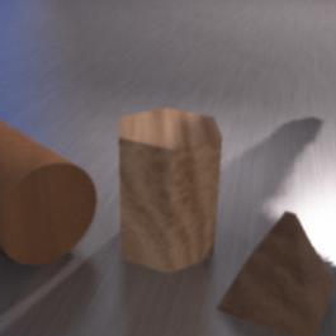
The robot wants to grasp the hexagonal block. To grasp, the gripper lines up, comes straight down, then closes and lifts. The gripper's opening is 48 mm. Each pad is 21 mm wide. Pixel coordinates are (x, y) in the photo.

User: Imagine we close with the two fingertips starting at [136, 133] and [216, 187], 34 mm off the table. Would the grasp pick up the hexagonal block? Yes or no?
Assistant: Yes
